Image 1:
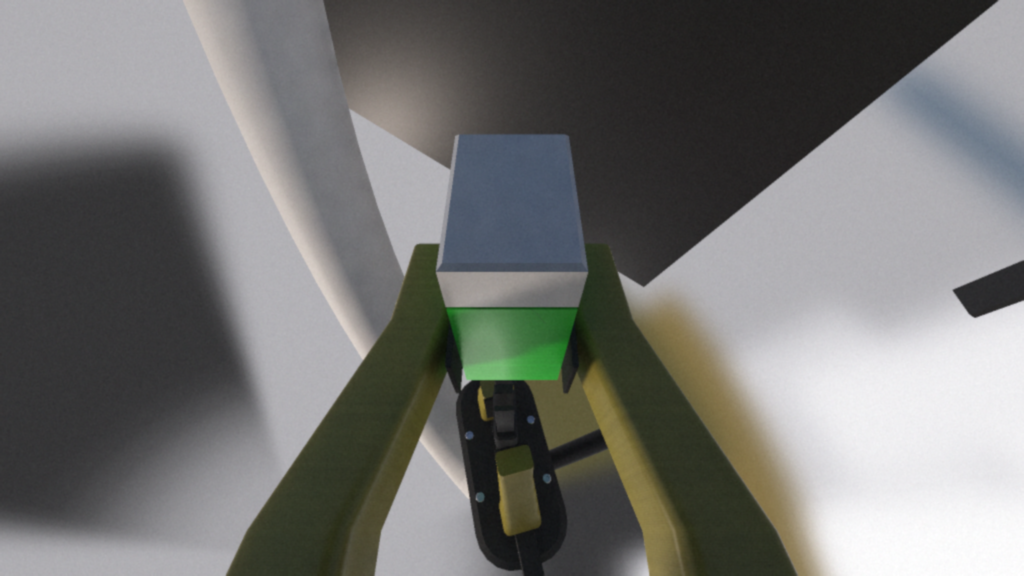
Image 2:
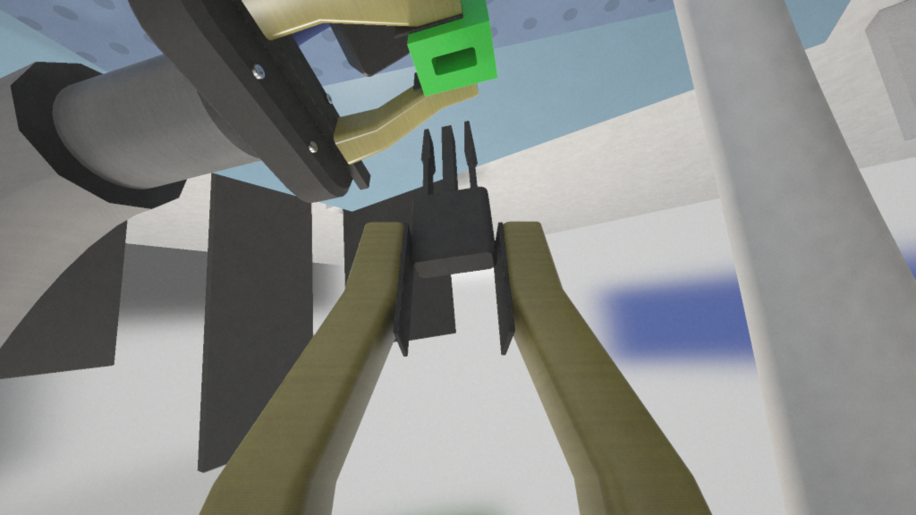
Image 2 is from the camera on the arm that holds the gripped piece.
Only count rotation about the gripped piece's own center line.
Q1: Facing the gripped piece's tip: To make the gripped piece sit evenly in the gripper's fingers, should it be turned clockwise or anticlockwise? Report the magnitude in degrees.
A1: Anticlockwise, 11°
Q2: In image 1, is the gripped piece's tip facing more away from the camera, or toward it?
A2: Toward
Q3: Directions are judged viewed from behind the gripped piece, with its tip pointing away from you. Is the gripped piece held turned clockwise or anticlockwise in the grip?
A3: Anticlockwise
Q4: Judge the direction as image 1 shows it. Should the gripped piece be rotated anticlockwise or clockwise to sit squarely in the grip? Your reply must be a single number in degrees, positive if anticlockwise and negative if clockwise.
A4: 11
